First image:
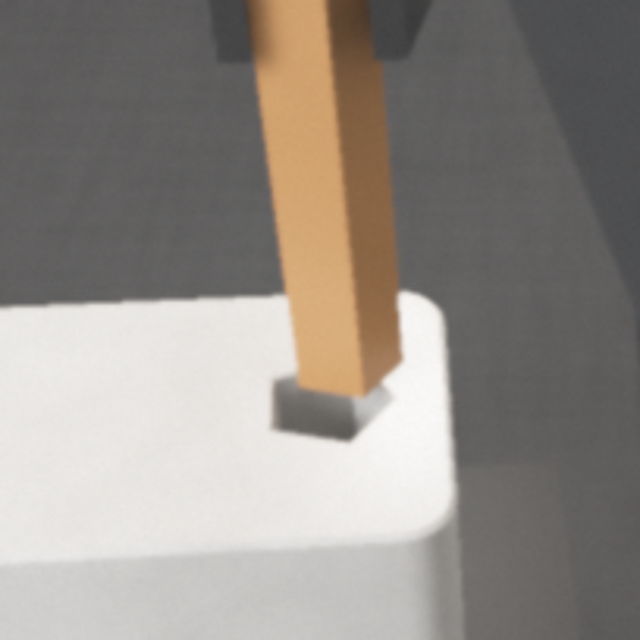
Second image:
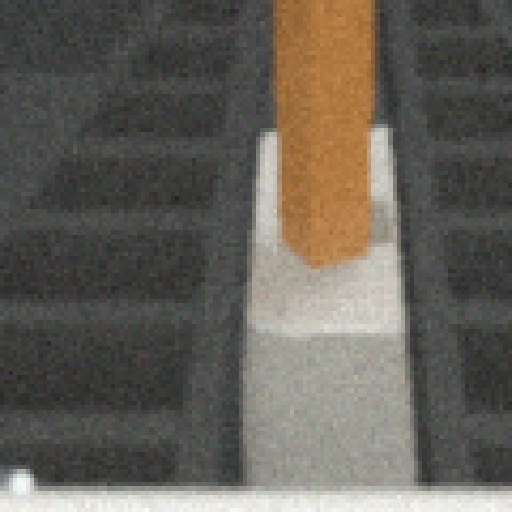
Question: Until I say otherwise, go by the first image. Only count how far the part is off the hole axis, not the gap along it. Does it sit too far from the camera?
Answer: Yes.
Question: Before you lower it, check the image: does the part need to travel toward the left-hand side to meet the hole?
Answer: Yes
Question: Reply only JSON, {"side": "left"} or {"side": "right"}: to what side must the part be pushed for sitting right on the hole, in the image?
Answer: {"side": "left"}
